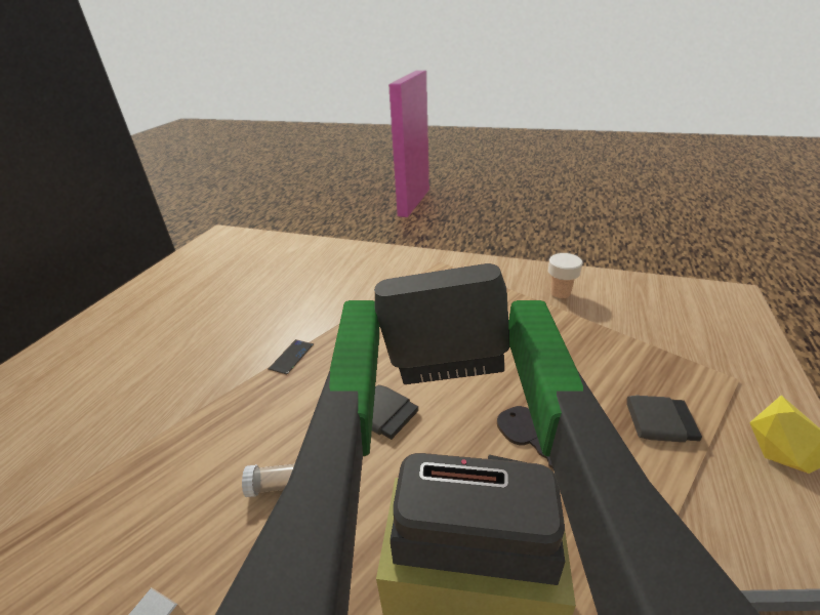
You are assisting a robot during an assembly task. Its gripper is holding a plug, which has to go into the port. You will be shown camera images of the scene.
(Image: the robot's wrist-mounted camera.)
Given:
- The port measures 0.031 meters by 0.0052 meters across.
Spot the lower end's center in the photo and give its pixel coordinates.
(453, 373)
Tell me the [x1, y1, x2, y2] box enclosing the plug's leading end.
[403, 360, 505, 385]
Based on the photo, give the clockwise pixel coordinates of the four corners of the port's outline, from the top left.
(423, 464), (504, 472), (505, 484), (422, 476)
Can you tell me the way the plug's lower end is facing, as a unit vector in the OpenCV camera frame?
[0.18, 0.76, 0.62]
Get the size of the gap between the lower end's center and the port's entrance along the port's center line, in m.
0.058
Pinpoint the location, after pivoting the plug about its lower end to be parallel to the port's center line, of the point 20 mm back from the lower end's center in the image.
(453, 319)
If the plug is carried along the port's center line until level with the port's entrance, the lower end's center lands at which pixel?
(451, 485)
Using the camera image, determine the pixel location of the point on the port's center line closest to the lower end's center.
(467, 362)
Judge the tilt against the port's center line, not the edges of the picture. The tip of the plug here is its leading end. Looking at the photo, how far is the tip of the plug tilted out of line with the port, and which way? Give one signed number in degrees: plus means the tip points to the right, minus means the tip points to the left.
7°
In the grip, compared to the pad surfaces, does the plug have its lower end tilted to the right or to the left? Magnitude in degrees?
10° right
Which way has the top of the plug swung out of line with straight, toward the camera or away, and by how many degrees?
Toward the camera, 5°
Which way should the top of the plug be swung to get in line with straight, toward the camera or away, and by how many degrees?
Away from the camera, 5°
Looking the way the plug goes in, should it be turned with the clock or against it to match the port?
With it
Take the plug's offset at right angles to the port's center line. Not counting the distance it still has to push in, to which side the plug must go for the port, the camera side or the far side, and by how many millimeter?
To the far side, 5 mm.
